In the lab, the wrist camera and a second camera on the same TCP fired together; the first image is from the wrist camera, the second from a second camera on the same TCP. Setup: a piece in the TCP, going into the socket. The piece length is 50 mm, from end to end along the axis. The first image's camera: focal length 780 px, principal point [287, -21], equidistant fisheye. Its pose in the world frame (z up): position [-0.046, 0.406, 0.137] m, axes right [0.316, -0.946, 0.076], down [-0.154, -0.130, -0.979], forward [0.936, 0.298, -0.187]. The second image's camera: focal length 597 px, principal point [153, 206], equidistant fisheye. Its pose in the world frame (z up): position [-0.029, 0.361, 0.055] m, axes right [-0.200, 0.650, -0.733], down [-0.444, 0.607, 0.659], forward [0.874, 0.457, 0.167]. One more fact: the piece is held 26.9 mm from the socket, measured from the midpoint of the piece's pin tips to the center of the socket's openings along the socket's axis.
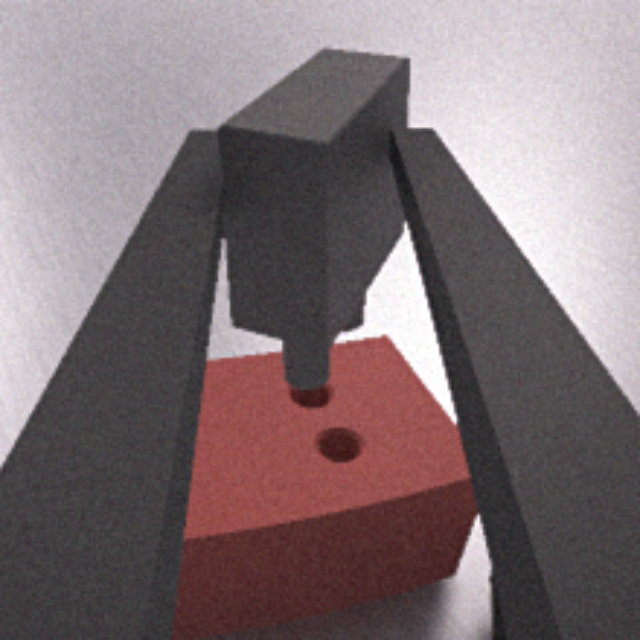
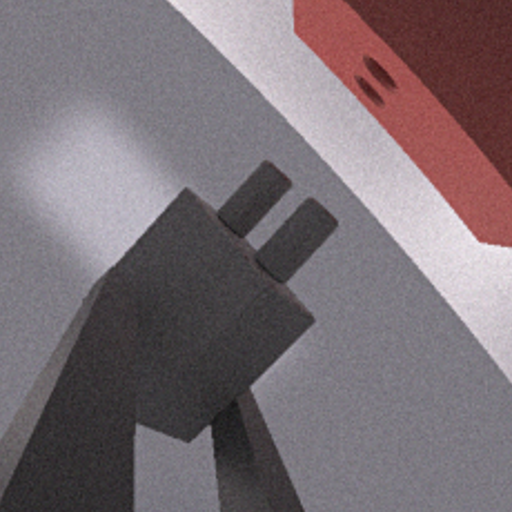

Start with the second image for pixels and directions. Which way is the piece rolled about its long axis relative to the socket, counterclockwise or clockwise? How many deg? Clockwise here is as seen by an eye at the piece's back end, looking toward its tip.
clockwise, 43°
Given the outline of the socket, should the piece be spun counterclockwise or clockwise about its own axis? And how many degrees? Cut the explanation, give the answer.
counterclockwise, 43°
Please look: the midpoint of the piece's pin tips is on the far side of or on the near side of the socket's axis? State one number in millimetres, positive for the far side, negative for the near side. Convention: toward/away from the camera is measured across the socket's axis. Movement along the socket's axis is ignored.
-9.1
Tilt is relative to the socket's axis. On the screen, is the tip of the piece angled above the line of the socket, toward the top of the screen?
Yes
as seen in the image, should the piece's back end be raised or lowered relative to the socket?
it should be raised.
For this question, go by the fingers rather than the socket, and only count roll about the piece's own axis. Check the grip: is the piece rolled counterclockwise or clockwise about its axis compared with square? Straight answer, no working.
clockwise
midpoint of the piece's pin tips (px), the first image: [326, 348]
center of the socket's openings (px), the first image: [325, 418]
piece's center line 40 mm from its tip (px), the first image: [325, 147]
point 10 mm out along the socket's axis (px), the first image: [330, 382]
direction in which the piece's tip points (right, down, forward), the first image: [0.03, 0.98, 0.22]
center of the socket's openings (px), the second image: [375, 84]
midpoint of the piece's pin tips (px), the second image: [301, 188]
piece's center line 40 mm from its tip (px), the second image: [163, 336]
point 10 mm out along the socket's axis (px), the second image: [341, 115]
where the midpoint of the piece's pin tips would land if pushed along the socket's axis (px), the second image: [401, 97]
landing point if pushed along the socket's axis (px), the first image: [312, 451]
